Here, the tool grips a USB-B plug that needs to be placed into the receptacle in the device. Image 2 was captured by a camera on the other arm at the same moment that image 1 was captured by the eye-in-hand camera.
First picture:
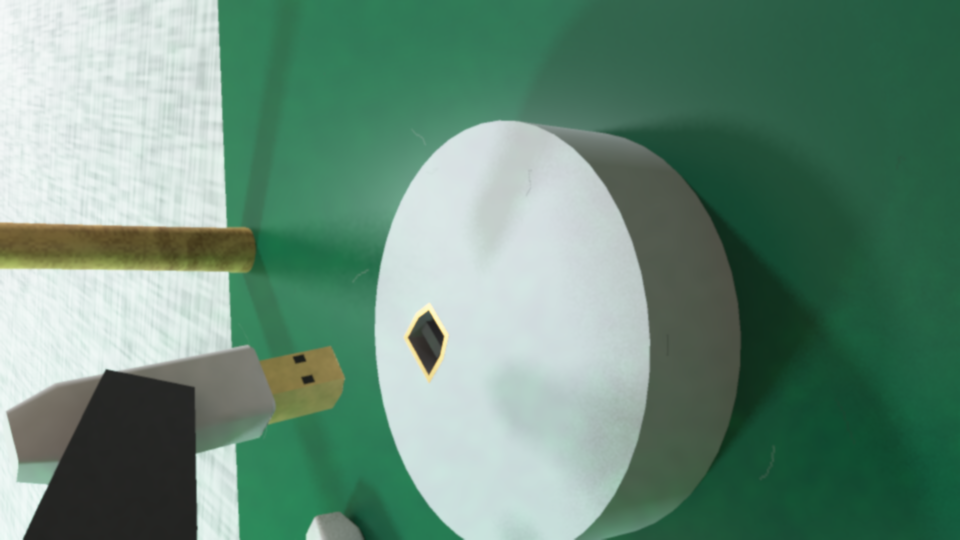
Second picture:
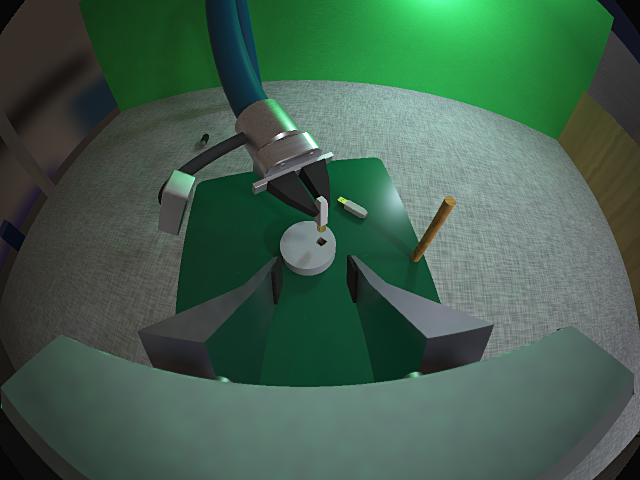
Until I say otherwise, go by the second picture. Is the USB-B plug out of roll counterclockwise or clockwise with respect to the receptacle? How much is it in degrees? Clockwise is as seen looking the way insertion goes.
clockwise, 12°
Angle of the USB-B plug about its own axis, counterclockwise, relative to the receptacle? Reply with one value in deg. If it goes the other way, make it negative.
-12
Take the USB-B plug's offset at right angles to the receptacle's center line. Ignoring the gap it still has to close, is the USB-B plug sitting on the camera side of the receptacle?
No
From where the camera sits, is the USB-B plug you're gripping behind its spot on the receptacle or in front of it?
Behind
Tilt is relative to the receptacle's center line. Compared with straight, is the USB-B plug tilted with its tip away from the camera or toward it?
It's tilted with its tip toward the camera.
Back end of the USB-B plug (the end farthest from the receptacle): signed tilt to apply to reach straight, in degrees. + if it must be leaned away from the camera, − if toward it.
-8°
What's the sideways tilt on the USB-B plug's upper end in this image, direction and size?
Right, 2°
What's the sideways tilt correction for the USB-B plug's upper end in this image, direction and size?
Left, 2°
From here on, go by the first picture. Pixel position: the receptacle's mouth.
(427, 339)
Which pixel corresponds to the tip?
(331, 373)
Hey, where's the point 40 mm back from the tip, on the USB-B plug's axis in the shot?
(46, 438)
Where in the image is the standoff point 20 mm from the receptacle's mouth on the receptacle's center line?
(317, 345)
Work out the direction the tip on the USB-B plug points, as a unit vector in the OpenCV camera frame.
[0.80, -0.14, 0.58]
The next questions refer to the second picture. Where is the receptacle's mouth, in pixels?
(321, 241)
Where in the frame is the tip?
(321, 230)
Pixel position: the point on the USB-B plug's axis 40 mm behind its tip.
(321, 202)
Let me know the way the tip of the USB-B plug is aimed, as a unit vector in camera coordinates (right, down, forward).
[0.00, 0.64, 0.77]
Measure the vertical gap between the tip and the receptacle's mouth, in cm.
1.76 cm
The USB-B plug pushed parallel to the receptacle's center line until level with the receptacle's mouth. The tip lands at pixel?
(321, 238)
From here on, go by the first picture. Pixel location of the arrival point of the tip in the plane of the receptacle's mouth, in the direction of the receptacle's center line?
(427, 366)
